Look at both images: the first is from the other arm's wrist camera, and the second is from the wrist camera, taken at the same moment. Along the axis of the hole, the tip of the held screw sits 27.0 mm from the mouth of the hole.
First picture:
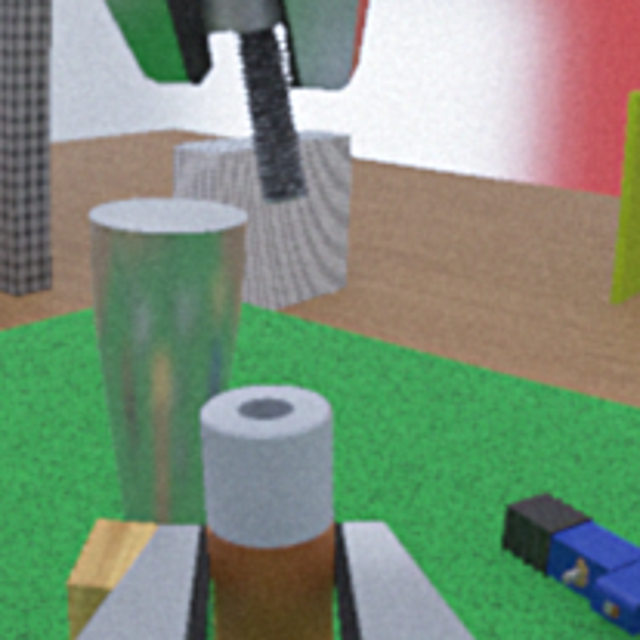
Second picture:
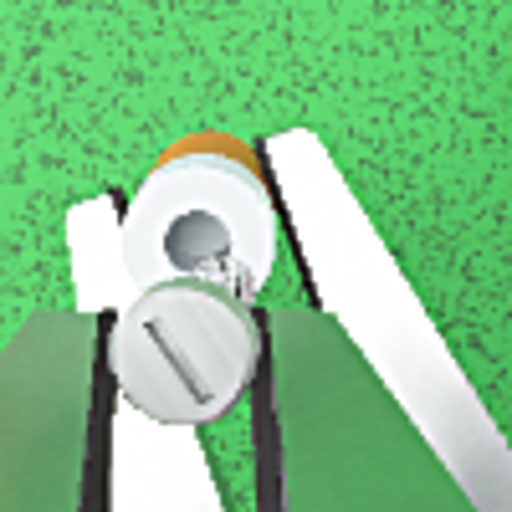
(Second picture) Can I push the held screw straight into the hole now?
Not yet. Swing the held screw's rear end 7° to the right and 4° toward the top of the picture, pivoting on its leading end. Shift the held screw 3.5 mm to the left. Then guide it straight in.
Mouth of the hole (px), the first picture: [265, 408]
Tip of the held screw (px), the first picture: [285, 197]
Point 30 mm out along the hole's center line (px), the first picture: [256, 171]
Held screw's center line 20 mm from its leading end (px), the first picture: [256, 28]
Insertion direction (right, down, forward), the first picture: [0.04, 0.98, 0.18]
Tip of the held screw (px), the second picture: [225, 285]
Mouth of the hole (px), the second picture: [197, 243]
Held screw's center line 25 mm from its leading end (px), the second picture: [179, 361]
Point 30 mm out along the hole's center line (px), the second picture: [185, 291]
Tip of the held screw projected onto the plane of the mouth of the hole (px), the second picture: [230, 242]
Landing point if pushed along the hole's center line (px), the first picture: [292, 411]

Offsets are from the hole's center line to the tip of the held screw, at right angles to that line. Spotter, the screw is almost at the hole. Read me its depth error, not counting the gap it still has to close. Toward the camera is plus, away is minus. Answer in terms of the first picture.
+1.1 mm

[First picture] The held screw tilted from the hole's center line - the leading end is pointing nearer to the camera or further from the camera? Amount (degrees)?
Further, 2°
